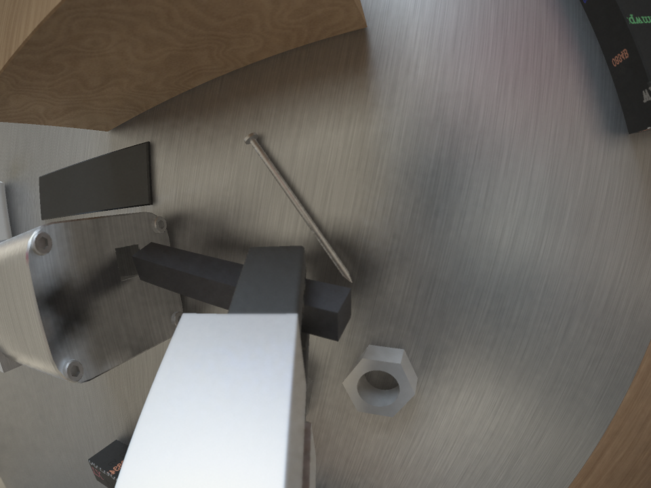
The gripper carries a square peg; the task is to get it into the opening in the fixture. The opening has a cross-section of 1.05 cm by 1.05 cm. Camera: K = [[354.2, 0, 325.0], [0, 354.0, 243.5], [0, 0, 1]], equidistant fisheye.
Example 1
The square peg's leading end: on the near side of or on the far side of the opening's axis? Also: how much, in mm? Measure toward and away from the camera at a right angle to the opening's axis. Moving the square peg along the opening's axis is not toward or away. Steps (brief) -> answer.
Tip at (145, 260), opening at (130, 261)
Gap along the axis ≈ 4.5 mm
Pushed straight in, it lands at (137, 261)
Its miss has a component of 7.1 px to the far side
Scale that way ≈ 2.18 px/mm
Offset = 7.1 / 2.18 = 3.3 mm
=> Far side, 3.3 mm
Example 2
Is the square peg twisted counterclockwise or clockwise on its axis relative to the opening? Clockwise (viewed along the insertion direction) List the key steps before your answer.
Across its tip, its midline runs from (141, 248) to (149, 272)
Matched to the opening, that would run from (145, 247) to (145, 274)
So it's rolled about 22° counterclockwise
=> Counterclockwise
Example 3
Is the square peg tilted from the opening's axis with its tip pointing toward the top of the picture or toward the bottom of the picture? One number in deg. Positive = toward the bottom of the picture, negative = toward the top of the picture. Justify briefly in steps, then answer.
Tip at (145, 260)
50 mm back along its center line: (274, 297)
If it were straight, that would be at (277, 243)
The difference has a component of 53.3 px toward the bottom of the picture
At about 3.89 px/mm, that's 53.3 / 3.89 = 13.7 mm
Its rear end leans asin(13.7 / 50) = 16° that way, so its tip points toward the top of the picture
=> -16
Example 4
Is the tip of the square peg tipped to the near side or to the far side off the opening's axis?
Far side
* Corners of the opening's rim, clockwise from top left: (115, 248), (138, 244), (143, 274), (121, 280)
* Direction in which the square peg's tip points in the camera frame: [-0.93, -0.16, 0.34]
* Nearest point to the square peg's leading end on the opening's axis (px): (138, 260)
